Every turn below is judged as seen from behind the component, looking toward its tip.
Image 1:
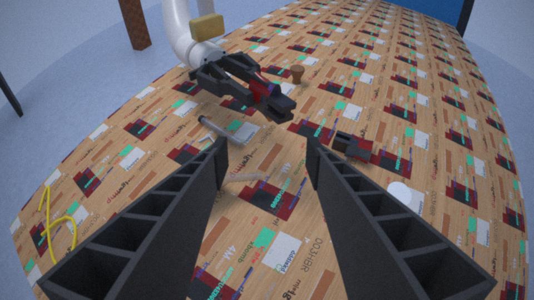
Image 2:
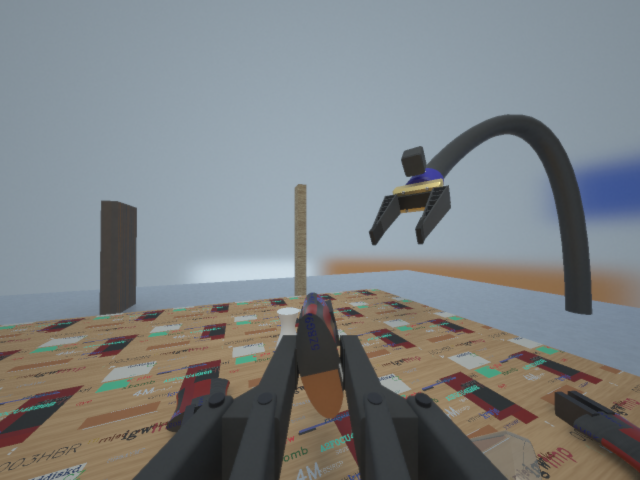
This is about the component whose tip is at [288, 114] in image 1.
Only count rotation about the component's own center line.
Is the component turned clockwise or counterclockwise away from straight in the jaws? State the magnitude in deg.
Counterclockwise, 13°
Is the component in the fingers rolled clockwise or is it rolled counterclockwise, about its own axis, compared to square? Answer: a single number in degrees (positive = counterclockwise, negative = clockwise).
13
